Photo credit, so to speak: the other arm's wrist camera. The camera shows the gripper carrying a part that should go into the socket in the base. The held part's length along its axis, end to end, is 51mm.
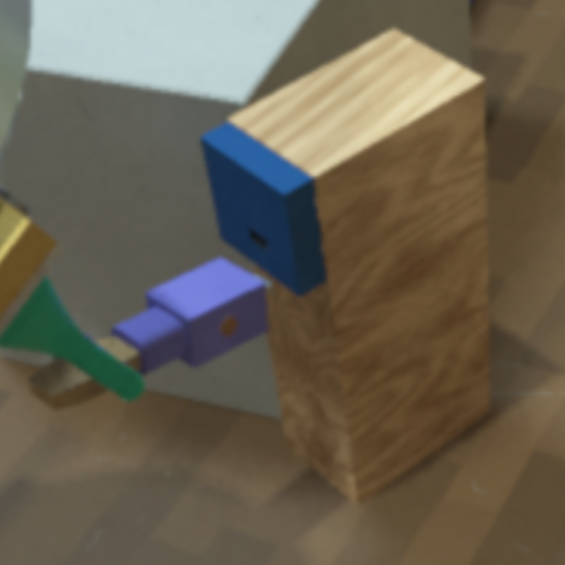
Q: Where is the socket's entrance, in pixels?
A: (258,239)
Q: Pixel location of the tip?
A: (264,284)
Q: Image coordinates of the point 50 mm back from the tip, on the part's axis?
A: (44,392)
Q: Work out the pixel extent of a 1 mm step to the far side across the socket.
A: 2.2
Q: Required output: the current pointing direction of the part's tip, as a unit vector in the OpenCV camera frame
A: [0.69, -0.47, 0.55]
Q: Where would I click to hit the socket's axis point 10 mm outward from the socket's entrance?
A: (215,264)
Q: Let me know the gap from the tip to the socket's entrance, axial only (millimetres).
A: 0 mm
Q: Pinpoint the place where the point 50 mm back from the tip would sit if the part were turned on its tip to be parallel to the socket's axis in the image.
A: (43,418)
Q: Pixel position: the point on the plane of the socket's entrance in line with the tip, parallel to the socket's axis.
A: (266,283)
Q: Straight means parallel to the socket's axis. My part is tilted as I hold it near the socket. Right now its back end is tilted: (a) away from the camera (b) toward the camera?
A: b
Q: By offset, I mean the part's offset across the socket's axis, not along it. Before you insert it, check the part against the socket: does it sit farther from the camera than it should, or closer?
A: Farther
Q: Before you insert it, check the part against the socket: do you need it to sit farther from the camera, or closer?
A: Closer
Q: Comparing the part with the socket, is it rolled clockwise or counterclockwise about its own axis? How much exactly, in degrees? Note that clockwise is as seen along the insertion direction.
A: Unclear from this view: somewhere between 36.0° clockwise and 16.0° counterclockwise. I'd look again from closer, or from another side.
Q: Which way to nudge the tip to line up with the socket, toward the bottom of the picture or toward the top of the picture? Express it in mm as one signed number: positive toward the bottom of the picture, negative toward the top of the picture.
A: -8
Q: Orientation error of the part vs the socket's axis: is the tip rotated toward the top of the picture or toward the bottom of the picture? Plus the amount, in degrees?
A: Down, 4.2°
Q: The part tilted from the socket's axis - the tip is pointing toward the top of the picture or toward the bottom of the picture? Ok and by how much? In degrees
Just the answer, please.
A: Down, 4.2°
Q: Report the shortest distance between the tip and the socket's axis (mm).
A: 10 mm
